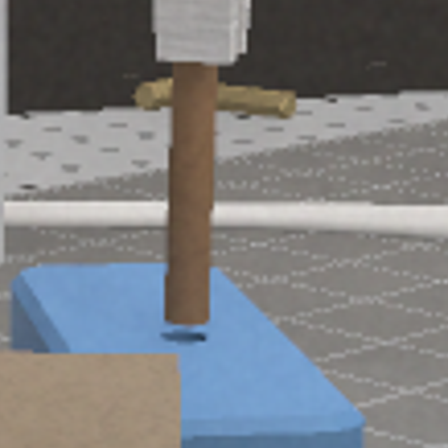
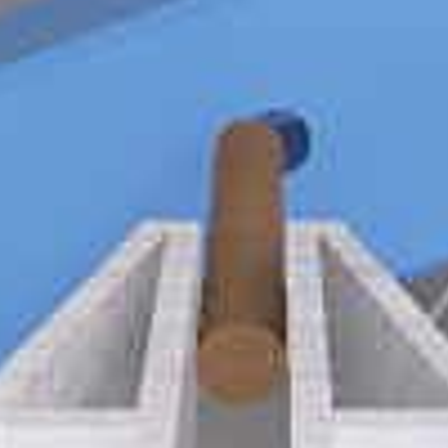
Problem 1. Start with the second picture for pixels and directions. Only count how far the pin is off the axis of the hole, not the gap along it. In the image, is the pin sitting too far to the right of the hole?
No
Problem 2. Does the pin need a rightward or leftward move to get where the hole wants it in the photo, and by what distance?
Rightward, 2.3 mm
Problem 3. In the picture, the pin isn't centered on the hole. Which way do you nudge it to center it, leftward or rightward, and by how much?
Rightward, 2.3 mm
